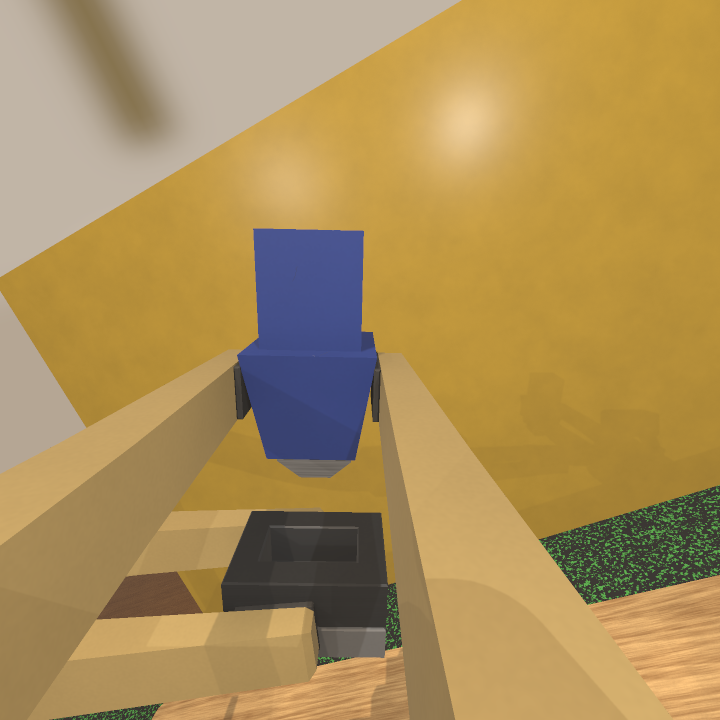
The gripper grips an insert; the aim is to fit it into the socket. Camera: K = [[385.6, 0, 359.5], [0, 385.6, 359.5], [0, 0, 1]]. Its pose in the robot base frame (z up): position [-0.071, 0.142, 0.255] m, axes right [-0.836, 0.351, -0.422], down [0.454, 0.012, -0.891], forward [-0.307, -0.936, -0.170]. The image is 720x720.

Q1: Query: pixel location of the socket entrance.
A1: (311, 543)
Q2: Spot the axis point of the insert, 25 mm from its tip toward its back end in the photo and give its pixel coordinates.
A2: (315, 399)
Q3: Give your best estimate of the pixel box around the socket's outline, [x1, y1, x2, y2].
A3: [259, 526, 357, 561]
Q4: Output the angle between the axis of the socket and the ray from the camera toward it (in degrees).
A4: 50
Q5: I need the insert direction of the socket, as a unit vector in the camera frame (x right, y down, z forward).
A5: [-0.02, 0.97, 0.26]
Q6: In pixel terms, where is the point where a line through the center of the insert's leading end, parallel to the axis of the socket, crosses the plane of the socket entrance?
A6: (316, 500)
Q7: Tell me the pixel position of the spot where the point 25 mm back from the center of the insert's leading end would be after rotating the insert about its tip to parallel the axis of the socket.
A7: (315, 399)
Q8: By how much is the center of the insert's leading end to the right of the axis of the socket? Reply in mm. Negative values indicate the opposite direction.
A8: +2
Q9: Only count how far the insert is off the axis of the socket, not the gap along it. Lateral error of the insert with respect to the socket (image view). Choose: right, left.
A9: Right
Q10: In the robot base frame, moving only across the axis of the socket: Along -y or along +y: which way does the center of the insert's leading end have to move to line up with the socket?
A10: +y
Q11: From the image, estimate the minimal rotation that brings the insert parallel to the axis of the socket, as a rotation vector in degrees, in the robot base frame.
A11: [0, 0, 0]
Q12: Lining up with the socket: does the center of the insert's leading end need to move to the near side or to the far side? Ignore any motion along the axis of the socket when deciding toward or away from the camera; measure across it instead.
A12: Near side
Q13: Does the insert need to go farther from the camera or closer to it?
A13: Closer to the camera, by 19 mm.
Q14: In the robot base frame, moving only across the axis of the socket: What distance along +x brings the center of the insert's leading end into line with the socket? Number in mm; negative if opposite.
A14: +7
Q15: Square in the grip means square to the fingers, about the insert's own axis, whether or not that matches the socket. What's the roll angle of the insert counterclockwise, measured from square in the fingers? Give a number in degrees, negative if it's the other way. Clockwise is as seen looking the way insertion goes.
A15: 0
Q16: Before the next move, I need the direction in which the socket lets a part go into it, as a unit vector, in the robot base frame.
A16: [0.38, -0.24, -0.90]
